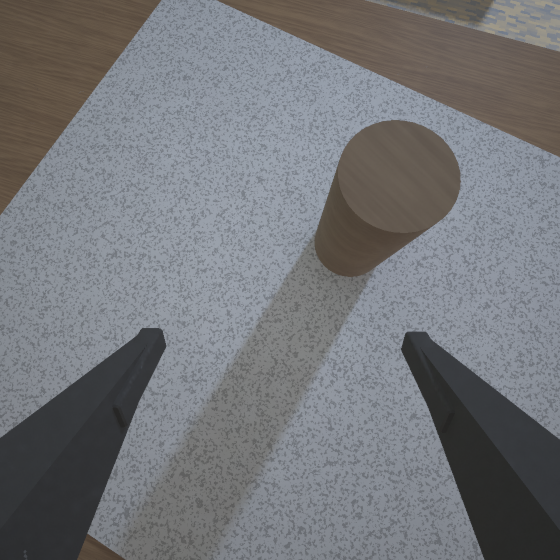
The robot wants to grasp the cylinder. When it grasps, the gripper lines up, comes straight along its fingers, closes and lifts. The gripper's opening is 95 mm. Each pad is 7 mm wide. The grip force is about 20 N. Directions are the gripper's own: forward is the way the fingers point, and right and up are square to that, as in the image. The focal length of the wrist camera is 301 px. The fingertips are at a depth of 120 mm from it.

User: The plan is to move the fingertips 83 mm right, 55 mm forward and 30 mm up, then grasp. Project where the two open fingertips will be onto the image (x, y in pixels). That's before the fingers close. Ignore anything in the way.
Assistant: [354, 222] and [544, 223]

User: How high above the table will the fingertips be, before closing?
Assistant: 62 mm

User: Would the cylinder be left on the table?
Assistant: Yes.

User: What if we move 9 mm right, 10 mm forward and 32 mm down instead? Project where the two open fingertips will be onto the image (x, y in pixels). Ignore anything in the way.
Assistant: [202, 375] and [400, 378]

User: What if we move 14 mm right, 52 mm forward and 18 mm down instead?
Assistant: [225, 301] and [390, 303]
